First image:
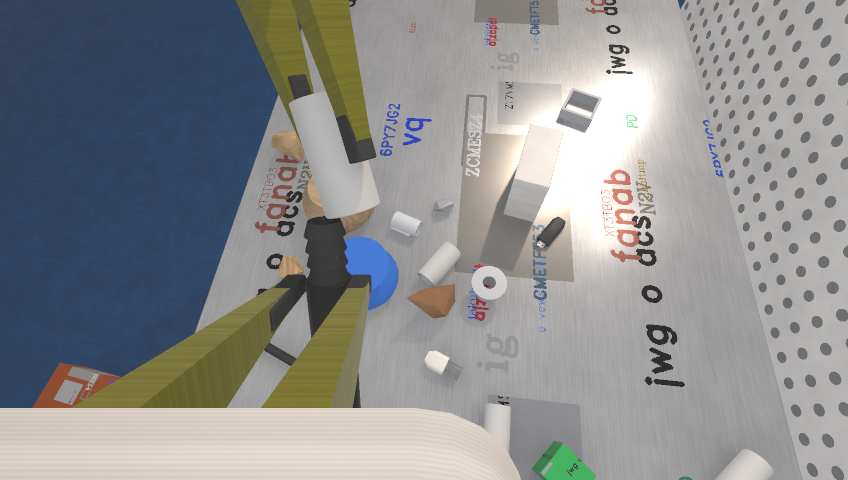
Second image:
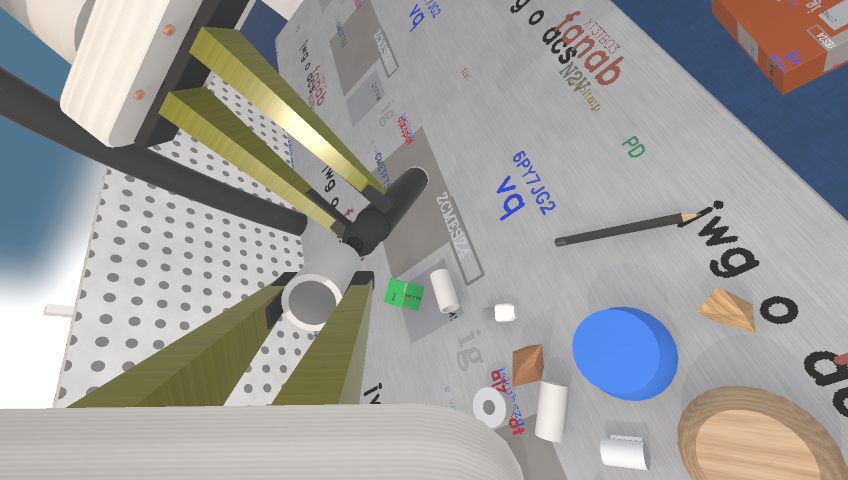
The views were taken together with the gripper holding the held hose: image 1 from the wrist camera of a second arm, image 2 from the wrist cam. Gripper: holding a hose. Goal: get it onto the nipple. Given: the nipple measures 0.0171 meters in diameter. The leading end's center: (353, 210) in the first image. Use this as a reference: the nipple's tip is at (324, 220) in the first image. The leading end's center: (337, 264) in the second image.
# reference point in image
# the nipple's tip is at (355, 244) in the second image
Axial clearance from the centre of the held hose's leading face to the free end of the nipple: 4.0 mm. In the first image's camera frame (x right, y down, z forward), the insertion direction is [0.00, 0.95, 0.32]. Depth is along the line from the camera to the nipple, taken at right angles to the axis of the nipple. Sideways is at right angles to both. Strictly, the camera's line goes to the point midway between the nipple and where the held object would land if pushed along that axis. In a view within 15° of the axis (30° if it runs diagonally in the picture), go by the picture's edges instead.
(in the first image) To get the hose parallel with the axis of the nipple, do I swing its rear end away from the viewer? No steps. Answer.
No
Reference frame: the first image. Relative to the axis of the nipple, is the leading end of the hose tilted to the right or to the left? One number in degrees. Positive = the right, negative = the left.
+13
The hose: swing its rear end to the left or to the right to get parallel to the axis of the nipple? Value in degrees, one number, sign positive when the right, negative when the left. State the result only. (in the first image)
+13
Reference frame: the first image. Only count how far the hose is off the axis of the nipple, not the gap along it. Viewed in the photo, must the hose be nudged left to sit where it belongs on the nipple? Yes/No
Yes
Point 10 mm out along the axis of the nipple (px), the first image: (321, 196)
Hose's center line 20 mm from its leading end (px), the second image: (328, 279)
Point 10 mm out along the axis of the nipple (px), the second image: (346, 253)
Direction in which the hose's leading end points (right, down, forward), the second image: [0.00, -0.25, 0.97]
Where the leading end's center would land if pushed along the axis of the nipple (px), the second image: (341, 261)
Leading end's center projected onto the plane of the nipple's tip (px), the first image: (354, 219)
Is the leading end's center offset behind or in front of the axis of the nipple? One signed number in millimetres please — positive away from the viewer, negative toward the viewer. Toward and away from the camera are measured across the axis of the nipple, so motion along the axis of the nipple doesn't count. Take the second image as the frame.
+12.1
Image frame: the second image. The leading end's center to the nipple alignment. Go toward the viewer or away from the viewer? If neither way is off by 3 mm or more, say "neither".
Toward
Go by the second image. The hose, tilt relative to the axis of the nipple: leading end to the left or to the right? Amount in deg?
Left, 3 deg
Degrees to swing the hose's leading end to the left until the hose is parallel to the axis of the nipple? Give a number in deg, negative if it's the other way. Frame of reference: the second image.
-3
